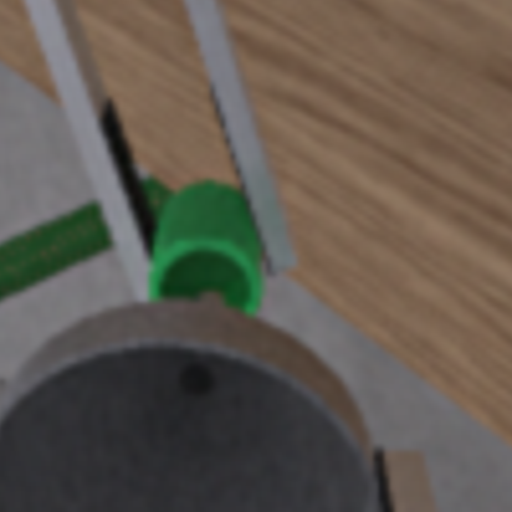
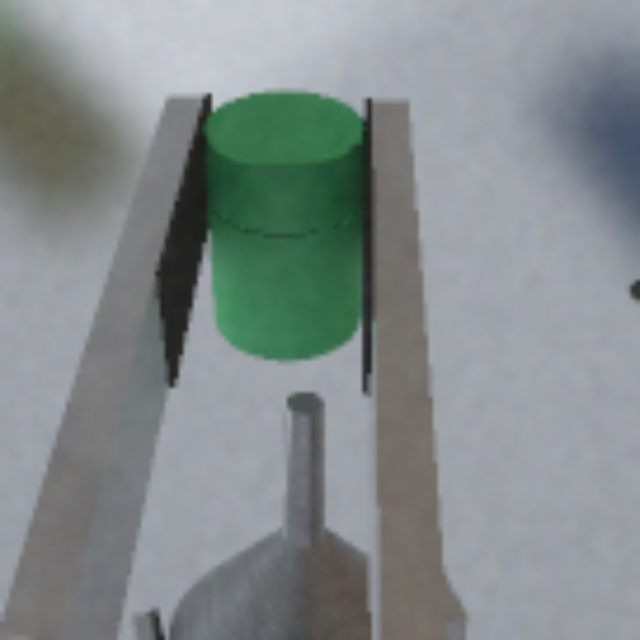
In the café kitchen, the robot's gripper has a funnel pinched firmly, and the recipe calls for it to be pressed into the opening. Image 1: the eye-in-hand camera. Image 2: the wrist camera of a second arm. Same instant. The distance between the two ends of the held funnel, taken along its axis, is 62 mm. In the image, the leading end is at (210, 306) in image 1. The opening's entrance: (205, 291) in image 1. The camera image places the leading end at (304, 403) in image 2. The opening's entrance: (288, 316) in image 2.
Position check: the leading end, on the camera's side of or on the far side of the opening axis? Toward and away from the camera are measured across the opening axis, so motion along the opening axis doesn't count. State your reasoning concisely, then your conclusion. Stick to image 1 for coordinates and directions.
Image 1: leading end at (210, 306), opening at (205, 291)
Image 2: leading end at (304, 403), opening at (288, 316)
Let g be the gap along the axis, d the offset away from image 1's camera, and s the offset to the right in image 1
s ≈ 1.0 mm
In image 1 it looks 2.3 mm out along the axis: 0.42 g + 0.91 d - 0.01 s = 2.3
In image 2 it looks 12.0 mm out along the axis: 0.78 g - 0.59 d - 0.18 s = 12.0
Solving: g = 13.0 mm, d = -3.5 mm
Final answer: camera's side
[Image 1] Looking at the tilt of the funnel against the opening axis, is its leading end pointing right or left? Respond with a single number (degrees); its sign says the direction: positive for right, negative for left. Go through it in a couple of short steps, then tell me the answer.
Leading end at (210, 306)
50 mm back along its center line: (181, 471)
If it were straight, that would be at (197, 493)
The difference has a component of 17.3 px left
At about 8.78 px/mm, that's 17.3 / 8.78 = 2.0 mm
Its back end leans asin(2.0 / 50) = 2° that way, so its leading end points right
Final answer: 2
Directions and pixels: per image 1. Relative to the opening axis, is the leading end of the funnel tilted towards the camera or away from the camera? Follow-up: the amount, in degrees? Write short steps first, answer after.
If it were straight, the funnel would be seen about 25° from end-on
It's seen about 22° from end-on
Its back end leans 25 - 22 = 3° towards the camera, so its leading end points away from the camera
Final answer: away, 3°
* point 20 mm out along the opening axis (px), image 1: (200, 347)
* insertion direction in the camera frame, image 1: [-0.01, -0.43, 0.90]
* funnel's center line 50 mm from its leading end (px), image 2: (303, 629)
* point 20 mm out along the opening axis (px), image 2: (290, 425)
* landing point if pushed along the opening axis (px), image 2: (303, 330)
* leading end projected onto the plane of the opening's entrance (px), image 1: (212, 272)
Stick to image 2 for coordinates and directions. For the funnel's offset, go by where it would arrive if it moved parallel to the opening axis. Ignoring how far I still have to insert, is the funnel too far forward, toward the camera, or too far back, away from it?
It's too far forward.
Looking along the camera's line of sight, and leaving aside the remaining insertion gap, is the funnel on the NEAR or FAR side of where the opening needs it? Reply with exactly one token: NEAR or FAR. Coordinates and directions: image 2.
NEAR
